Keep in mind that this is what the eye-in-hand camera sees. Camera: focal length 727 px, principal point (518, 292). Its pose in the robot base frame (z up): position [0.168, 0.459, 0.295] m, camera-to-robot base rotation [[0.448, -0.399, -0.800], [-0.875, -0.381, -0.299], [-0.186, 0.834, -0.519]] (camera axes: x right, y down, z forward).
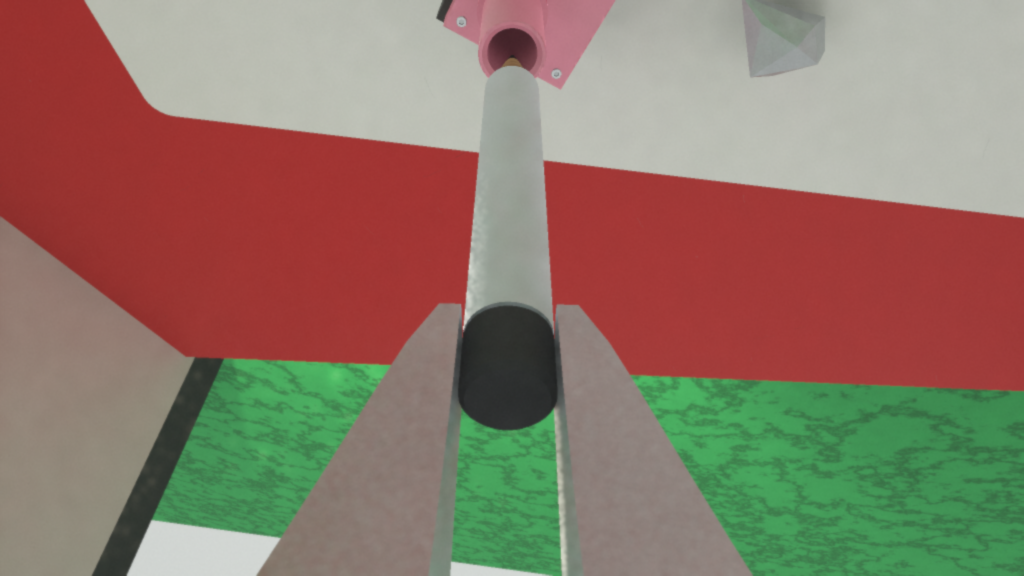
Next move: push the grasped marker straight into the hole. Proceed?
Yes. It's lined up and straight, so push it straight in.
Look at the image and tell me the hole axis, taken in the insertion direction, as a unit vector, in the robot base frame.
[-0.39, 0.00, -0.92]
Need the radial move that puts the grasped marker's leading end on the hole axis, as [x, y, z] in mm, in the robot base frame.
[0.0, 0.0, 0.0]
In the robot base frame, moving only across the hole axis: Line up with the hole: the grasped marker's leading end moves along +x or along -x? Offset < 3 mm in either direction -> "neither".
neither
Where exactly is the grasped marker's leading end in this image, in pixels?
(512, 57)
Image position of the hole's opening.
(512, 55)
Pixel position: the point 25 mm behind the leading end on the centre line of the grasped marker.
(511, 88)
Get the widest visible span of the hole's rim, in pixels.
51 px
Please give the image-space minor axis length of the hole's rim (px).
50 px
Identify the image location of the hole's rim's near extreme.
(512, 29)
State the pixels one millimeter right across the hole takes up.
3.2
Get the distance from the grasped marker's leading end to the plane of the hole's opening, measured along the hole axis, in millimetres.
1.7 mm
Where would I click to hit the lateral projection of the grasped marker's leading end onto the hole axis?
(512, 57)
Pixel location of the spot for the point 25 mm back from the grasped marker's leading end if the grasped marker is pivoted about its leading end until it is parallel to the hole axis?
(512, 88)
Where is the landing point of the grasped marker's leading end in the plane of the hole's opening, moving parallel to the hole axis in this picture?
(512, 55)
